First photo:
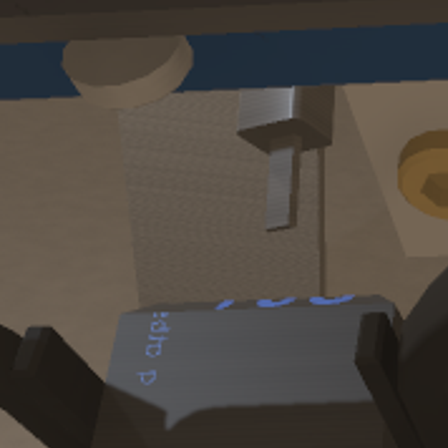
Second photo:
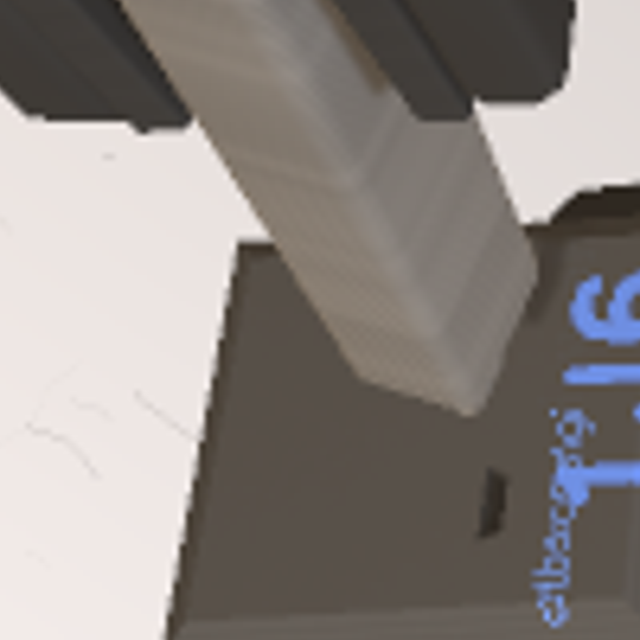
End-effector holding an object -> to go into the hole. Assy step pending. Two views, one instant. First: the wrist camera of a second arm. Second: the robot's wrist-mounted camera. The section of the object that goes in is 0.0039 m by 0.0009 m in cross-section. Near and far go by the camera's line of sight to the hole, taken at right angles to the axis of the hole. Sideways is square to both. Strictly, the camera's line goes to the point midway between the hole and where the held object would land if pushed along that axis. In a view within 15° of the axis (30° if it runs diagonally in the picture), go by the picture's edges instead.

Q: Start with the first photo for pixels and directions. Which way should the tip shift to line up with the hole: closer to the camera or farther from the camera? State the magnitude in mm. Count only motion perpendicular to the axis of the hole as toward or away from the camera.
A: farther, 4.1 mm
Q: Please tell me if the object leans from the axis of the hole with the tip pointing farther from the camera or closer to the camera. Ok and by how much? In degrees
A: farther, 9.0°
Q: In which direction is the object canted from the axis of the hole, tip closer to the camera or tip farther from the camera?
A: farther
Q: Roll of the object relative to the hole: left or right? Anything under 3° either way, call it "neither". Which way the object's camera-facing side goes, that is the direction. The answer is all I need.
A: left
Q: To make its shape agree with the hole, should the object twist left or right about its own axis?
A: right
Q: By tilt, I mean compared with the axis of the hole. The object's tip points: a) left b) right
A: b
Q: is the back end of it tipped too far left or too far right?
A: left
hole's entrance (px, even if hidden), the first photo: (249, 337)
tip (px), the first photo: (279, 228)
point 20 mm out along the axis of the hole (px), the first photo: (272, 185)
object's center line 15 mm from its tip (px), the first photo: (287, 107)
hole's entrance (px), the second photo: (493, 503)
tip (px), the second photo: (483, 386)
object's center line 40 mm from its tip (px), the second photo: (323, 74)
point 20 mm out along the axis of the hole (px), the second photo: (364, 395)
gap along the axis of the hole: 11.9 mm
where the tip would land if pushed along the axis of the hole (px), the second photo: (551, 450)
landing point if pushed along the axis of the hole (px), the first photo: (265, 323)
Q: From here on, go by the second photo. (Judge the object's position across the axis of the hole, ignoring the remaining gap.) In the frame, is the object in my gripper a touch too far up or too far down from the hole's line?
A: up
